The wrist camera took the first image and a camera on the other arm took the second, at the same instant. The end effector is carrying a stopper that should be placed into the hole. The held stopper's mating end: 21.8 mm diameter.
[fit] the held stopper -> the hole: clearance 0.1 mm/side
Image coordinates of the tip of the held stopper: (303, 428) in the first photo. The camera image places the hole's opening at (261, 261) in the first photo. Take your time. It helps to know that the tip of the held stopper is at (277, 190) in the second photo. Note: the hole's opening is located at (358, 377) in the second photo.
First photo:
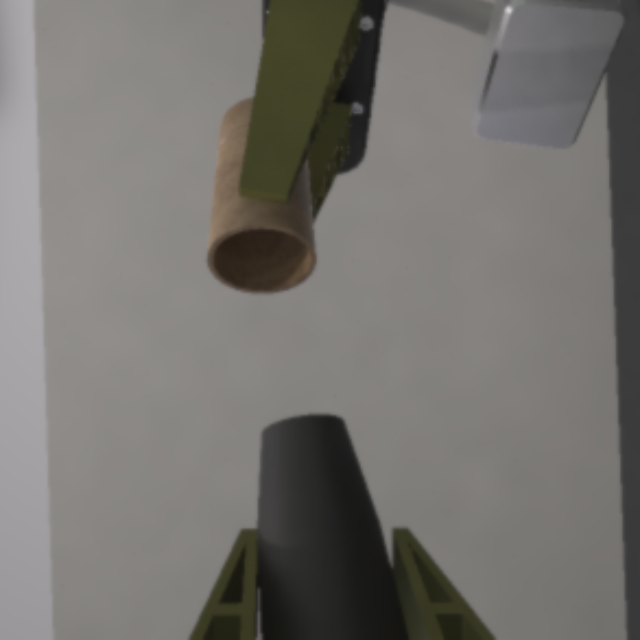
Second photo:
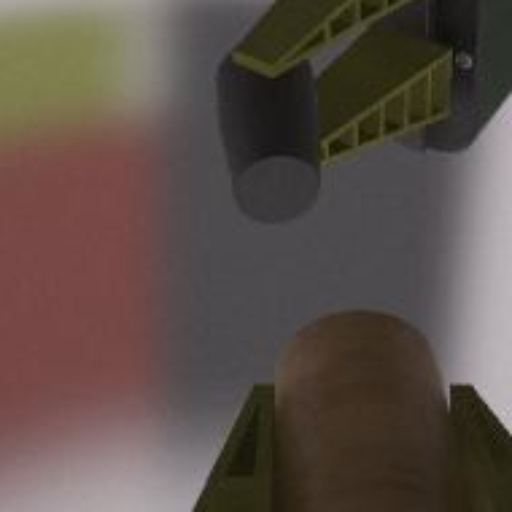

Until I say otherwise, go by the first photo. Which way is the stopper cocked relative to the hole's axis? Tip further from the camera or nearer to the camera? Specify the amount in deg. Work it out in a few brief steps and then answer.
If it were straight, the stopper would be seen about 67° from end-on
It's seen about 74° from end-on
Its rear end leans 74 - 67 = 7° further from the camera, so its tip points nearer to the camera
=> 7 degrees nearer
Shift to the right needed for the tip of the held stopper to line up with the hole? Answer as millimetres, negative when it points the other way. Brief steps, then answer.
Tip at (303, 428), hole at (261, 261)
Gap along the axis ≈ 30.0 mm
Pushed straight in, it lands at (296, 295)
Its miss has a component of 33.5 px to the right
Scale that way ≈ 4.33 px/mm
Offset = 33.5 / 4.33 = 7.7 mm
=> -7.7
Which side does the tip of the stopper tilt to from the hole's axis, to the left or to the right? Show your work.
Tip at (303, 428)
20 mm back along its center line: (322, 559)
If it were straight, that would be at (309, 557)
The difference has a component of 13.0 px to the right
At about 5.99 px/mm, that's 13.0 / 5.99 = 2.2 mm
Its rear end leans asin(2.2 / 20) = 6° that way, so its tip points to the left
=> Left
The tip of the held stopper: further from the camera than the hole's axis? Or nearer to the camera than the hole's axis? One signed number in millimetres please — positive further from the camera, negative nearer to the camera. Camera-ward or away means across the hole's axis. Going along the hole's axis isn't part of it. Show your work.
The first photo: tip at (303, 428), hole at (261, 261)
The second photo: tip at (277, 190), hole at (358, 377)
Let g be the gap along the axis, d the offset away from the first photo's camera, and s the offset to the right in the first photo
s ≈ 7.7 mm
In the first photo it looks 31.5 mm out along the axis: 0.79 g + 0.61 d - 0.02 s = 31.5
In the second photo it looks -12.1 mm across the axis (right is positive): -0.99 d + 0.11 s = -12.1
Solving: g = 30.0 mm, d = 13.1 mm
=> 13.1
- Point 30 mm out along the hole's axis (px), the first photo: (261, 397)
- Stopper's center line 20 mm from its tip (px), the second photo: (269, 118)
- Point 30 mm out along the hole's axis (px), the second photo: (344, 225)
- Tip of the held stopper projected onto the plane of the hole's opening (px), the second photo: (271, 334)
